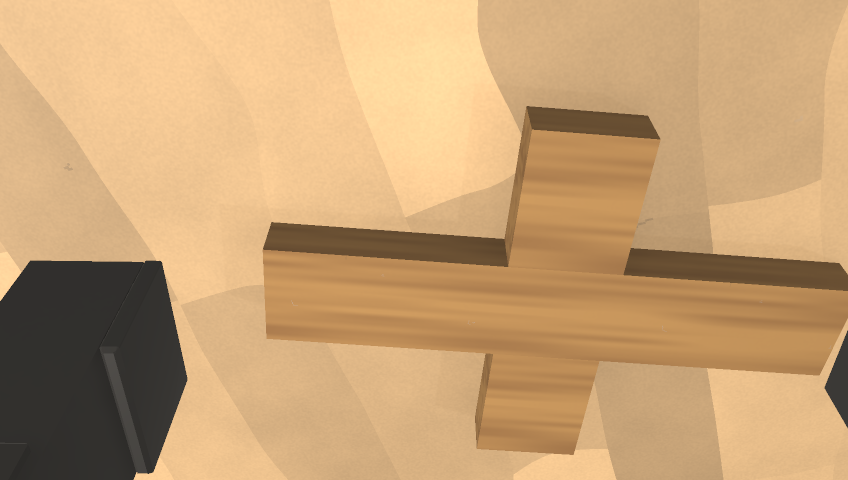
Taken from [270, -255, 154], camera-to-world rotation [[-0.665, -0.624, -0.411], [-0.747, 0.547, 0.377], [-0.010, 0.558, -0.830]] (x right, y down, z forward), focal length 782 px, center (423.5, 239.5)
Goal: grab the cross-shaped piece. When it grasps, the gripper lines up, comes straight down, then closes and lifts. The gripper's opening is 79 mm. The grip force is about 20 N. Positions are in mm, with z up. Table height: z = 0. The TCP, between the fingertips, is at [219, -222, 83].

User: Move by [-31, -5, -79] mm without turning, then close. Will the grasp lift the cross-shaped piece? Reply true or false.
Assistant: true
